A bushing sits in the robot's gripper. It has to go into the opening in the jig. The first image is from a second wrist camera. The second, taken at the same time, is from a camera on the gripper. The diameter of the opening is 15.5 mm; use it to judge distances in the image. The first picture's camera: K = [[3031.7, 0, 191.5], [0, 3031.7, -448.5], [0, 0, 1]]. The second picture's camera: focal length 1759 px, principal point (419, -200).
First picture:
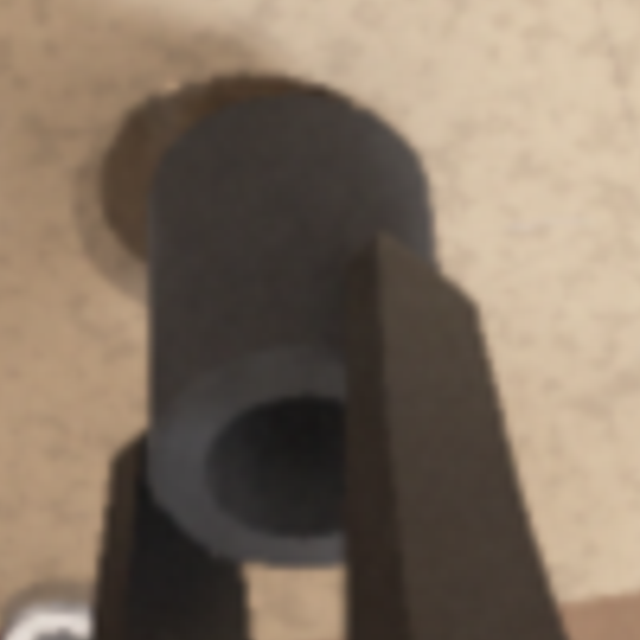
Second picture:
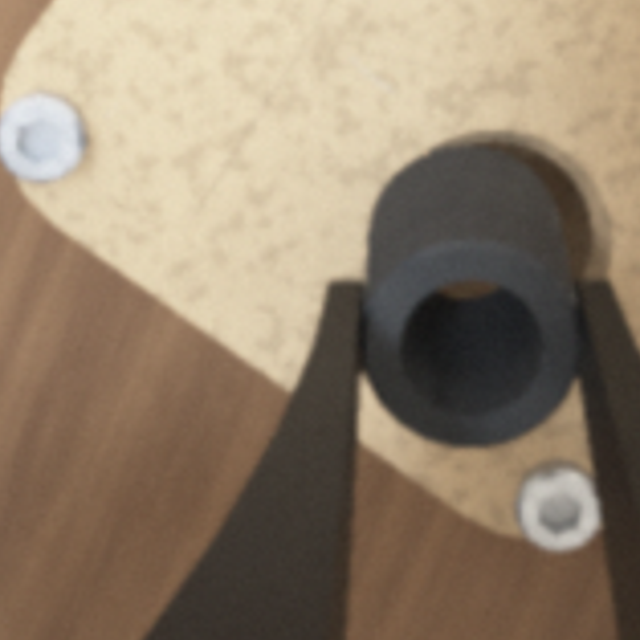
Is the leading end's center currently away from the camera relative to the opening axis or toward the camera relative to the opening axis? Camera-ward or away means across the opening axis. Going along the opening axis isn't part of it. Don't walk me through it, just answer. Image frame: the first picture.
toward
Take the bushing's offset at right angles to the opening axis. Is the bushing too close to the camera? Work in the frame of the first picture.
Yes.
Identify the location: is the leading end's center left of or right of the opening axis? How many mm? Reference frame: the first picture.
right, 2.4 mm
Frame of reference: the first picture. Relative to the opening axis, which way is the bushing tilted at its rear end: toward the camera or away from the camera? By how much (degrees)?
toward, 1 degree
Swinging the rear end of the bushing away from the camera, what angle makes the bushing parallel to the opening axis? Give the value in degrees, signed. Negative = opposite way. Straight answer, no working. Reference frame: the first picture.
+1
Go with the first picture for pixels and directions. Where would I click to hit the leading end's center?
(289, 203)
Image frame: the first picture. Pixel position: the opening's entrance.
(244, 203)
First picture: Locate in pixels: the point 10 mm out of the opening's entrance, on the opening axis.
(253, 344)
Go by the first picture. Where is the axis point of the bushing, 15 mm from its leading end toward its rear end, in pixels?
(302, 419)
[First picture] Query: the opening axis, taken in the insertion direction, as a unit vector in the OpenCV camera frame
[-0.03, -0.52, 0.85]
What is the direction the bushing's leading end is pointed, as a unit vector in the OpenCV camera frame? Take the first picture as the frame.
[-0.01, -0.51, 0.86]
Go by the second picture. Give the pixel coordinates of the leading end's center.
(464, 238)
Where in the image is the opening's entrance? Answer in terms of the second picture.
(494, 243)
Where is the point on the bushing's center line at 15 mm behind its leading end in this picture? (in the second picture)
(470, 327)
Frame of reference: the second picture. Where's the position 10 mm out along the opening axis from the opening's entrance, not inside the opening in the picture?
(501, 297)
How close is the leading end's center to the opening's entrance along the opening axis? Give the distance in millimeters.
1.3 mm
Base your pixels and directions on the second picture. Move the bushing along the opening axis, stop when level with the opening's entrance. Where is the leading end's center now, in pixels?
(464, 231)
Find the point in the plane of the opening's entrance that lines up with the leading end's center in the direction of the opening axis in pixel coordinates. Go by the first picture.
(288, 186)
